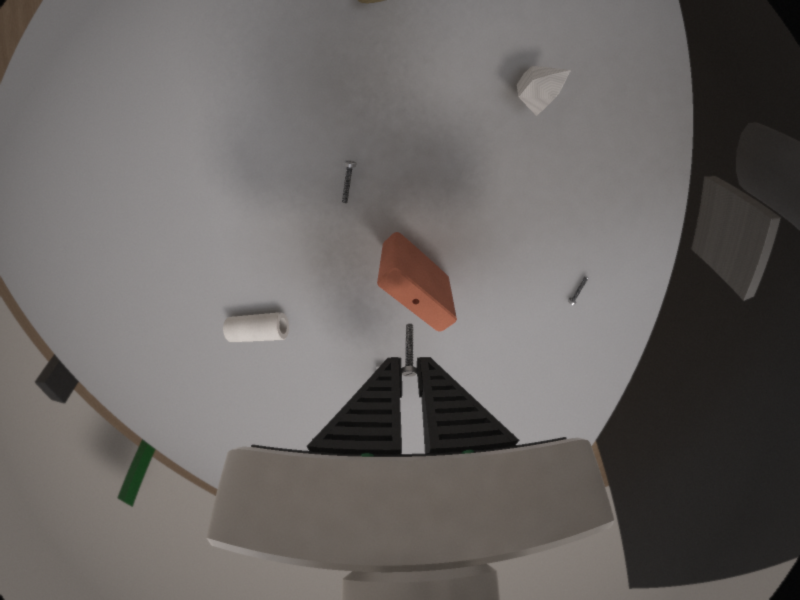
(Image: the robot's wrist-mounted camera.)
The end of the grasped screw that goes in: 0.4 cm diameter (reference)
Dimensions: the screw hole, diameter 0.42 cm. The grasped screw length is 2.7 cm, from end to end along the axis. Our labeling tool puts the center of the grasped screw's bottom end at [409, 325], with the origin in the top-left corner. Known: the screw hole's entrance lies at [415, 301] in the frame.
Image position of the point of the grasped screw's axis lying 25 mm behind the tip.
[409, 370]

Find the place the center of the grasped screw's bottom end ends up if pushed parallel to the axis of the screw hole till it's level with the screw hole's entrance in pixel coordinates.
[409, 297]

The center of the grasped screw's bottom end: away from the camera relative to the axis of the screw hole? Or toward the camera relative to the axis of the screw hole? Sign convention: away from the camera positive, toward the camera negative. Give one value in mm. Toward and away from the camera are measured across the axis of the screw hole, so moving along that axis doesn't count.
-2.9

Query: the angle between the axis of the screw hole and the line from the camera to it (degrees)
38°

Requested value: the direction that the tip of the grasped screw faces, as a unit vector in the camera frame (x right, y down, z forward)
[0.05, -0.82, 0.57]

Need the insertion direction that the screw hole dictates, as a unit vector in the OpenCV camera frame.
[0.06, -0.62, 0.78]

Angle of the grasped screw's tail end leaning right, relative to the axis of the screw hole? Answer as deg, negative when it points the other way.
-1

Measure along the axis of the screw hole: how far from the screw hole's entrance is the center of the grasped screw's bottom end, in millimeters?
23.0 mm

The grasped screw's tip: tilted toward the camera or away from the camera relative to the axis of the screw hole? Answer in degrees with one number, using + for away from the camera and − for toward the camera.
-17

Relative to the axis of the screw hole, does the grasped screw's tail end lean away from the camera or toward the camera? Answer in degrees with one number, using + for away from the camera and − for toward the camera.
17

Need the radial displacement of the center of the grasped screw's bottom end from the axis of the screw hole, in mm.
4.6 mm
